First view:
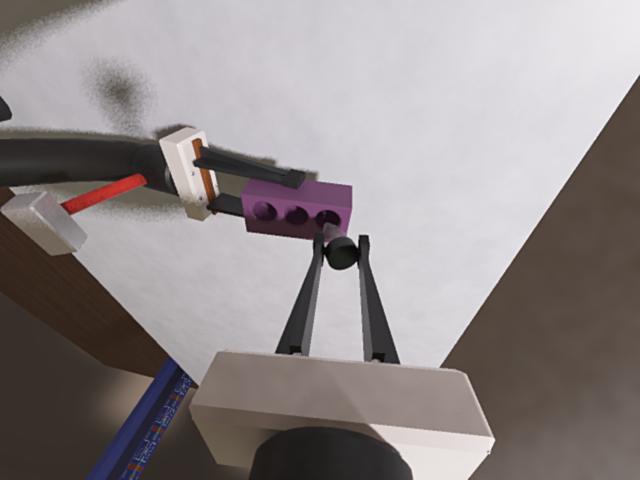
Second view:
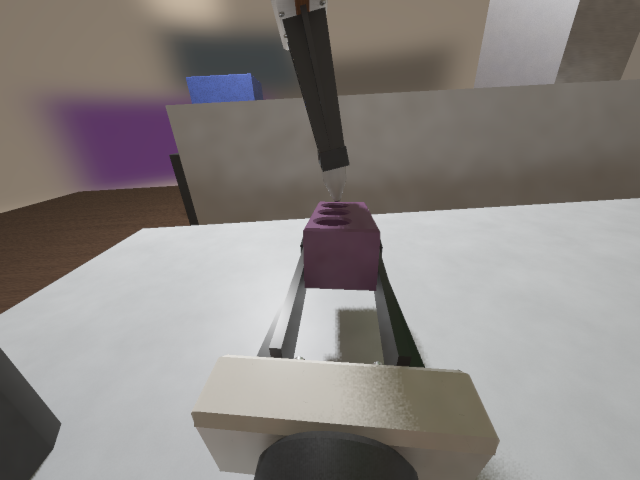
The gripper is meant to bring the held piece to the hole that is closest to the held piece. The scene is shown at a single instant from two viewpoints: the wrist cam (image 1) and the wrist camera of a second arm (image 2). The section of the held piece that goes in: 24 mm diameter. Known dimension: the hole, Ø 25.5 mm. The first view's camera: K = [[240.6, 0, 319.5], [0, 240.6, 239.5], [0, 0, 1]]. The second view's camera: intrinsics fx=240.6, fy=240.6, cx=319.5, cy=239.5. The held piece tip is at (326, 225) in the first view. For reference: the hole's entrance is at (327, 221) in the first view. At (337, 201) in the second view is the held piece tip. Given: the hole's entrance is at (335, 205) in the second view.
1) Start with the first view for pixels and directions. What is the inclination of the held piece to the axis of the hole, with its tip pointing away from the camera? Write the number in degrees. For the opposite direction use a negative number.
8

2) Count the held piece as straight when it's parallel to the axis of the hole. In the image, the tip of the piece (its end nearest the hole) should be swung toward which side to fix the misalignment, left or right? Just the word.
right

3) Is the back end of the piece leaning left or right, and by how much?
Right, 20°

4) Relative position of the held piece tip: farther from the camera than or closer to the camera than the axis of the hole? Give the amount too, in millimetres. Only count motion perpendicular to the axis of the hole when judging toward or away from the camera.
Farther, 2 mm
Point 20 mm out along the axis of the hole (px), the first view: (325, 233)
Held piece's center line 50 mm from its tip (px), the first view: (342, 255)
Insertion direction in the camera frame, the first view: [0.10, -0.68, 0.72]
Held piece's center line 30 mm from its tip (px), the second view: (333, 171)
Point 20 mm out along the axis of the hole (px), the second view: (335, 184)
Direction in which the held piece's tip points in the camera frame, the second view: [0.11, 0.99, -0.04]
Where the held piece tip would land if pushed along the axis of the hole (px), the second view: (337, 205)
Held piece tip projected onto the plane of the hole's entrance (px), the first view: (327, 222)
